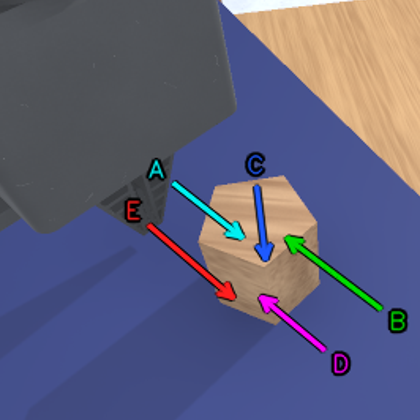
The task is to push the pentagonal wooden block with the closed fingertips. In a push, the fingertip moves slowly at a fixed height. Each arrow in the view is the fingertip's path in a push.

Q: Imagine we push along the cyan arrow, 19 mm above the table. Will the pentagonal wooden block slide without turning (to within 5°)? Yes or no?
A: Yes
